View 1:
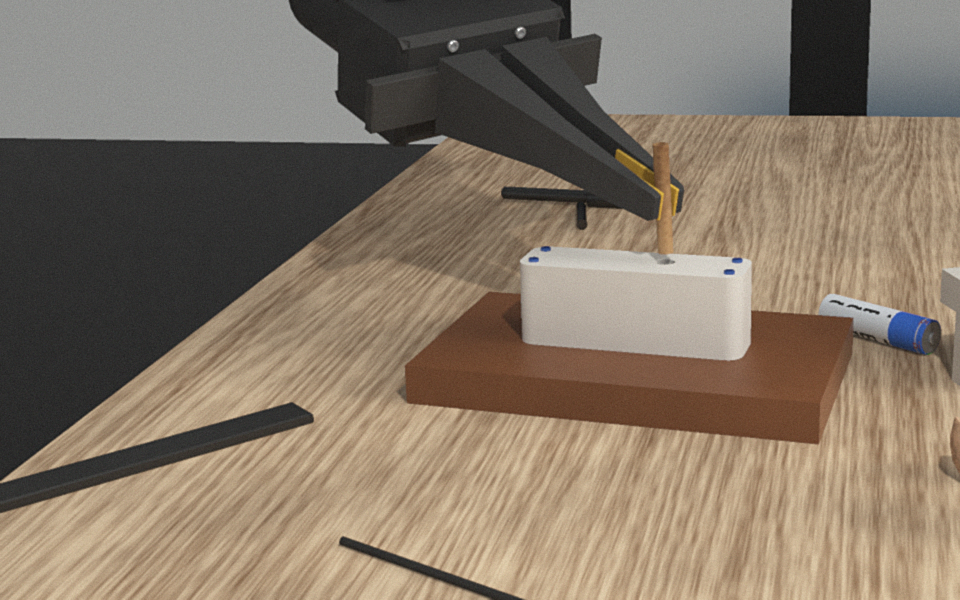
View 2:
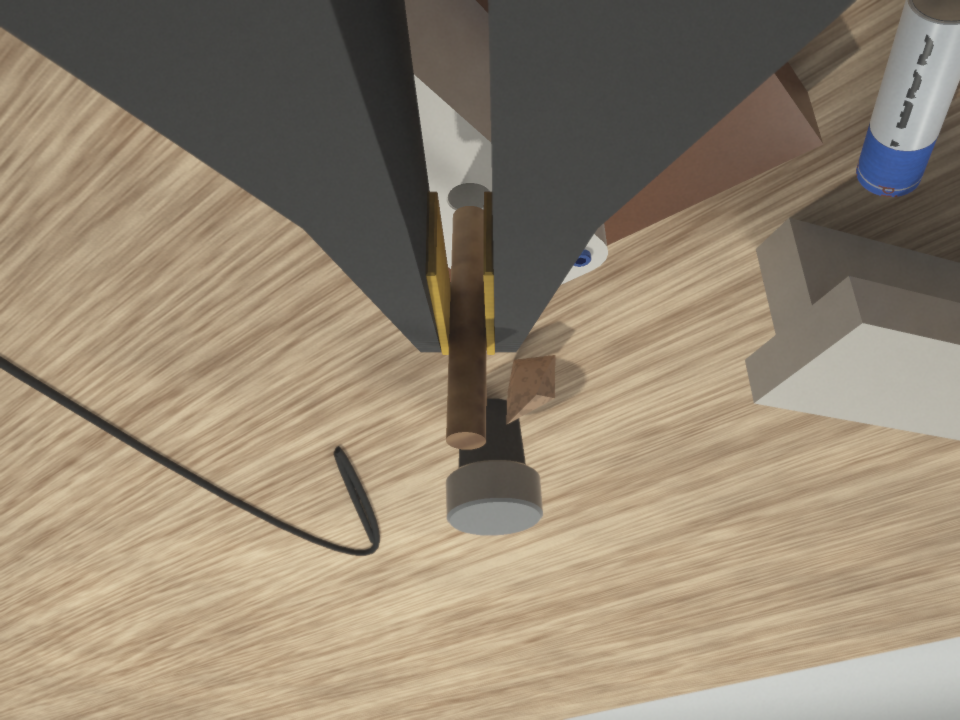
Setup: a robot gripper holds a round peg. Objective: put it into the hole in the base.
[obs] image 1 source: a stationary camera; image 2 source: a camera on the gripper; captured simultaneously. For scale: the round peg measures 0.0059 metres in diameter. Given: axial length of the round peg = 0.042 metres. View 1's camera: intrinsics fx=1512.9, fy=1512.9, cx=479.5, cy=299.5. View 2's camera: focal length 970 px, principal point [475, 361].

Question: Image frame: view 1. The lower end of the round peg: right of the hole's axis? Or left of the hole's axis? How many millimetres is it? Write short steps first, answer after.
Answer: Tip at [665, 252], hole at [665, 261]
Gap along the axis ≈ 3.9 mm
Pushed straight in, it lands at [665, 261]
Its miss has a component of 0.5 px right
Scale that way ≈ 2.67 px/mm
Offset = 0.5 / 2.67 = 0.2 mm
Final answer: right, 0.2 mm

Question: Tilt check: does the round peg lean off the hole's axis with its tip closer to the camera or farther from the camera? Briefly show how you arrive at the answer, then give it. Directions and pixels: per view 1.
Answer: Tip at [665, 252]
30 mm back along its center line: [662, 174]
If it were straight, that would be at [665, 174]
The difference has a component of 0.6 px closer to the camera
At about 0.63 px/mm, that's 0.6 / 0.63 = 1.0 mm
Its tail end leans asin(1.0 / 30) = 2° that way, so its tip points farther from the camera
Final answer: farther

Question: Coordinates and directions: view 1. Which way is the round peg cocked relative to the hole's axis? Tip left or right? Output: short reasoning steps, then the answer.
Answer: Tip at [665, 252]
30 mm back along its center line: [662, 174]
If it were straight, that would be at [665, 174]
The difference has a component of 3.3 px left
At about 2.73 px/mm, that's 3.3 / 2.73 = 1.2 mm
Its tail end leans asin(1.2 / 30) = 2° that way, so its tip points right
Final answer: right
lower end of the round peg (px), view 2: [470, 217]
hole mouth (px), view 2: [469, 198]
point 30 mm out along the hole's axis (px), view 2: [476, 348]
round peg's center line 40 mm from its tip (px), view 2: [466, 430]
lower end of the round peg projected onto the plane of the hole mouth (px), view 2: [469, 199]

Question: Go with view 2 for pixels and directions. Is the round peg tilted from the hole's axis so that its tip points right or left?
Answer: right

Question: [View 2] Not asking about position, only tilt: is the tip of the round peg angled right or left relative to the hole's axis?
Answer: right
